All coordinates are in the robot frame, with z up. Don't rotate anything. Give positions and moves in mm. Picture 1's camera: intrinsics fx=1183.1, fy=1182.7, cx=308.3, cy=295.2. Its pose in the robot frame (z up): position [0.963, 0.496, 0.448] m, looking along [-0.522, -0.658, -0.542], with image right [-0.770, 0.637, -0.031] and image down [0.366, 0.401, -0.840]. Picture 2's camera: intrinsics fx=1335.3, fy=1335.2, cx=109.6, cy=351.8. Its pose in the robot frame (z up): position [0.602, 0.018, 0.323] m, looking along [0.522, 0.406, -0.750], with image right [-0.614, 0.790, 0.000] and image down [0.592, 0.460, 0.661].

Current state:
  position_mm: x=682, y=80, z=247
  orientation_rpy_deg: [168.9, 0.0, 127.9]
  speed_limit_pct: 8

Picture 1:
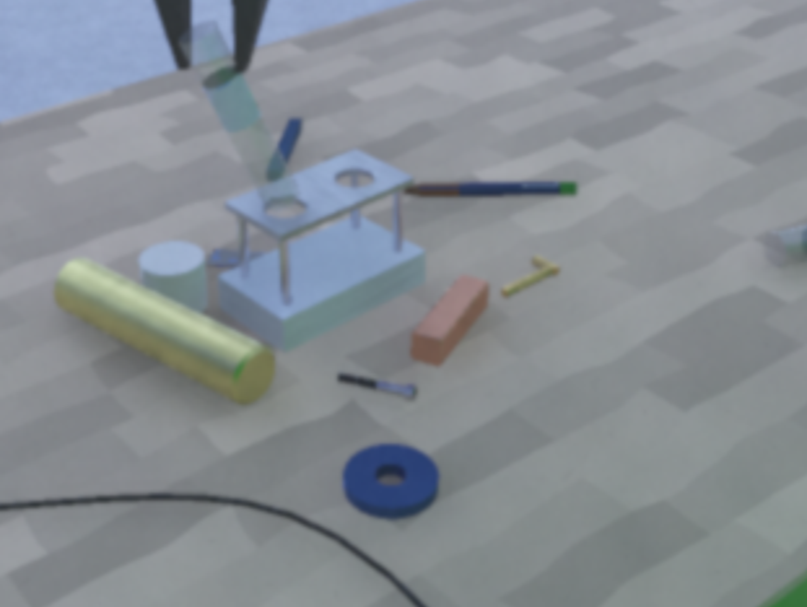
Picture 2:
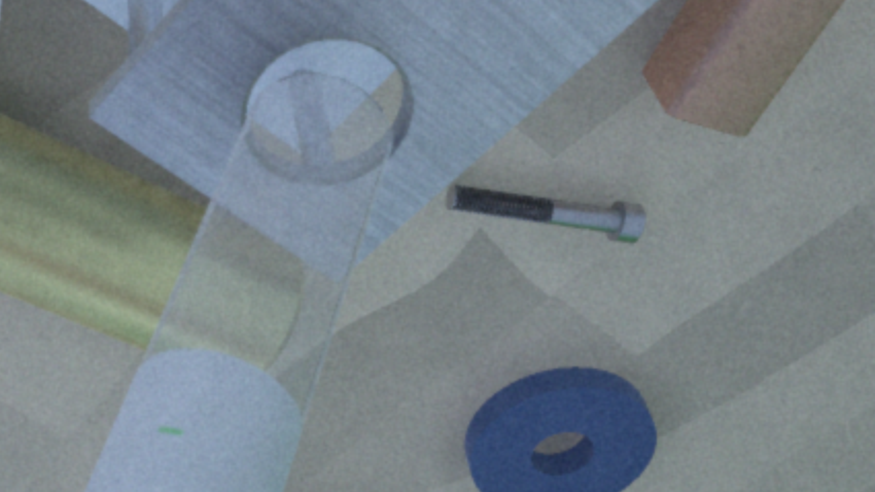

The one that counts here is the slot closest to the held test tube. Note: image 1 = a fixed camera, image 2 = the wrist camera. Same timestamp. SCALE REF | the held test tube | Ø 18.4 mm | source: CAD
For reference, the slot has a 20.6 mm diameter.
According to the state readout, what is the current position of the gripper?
x=682, y=80, z=247
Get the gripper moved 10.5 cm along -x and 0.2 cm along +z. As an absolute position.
x=577, y=80, z=249
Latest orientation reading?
[168.9, 0.0, 127.9]
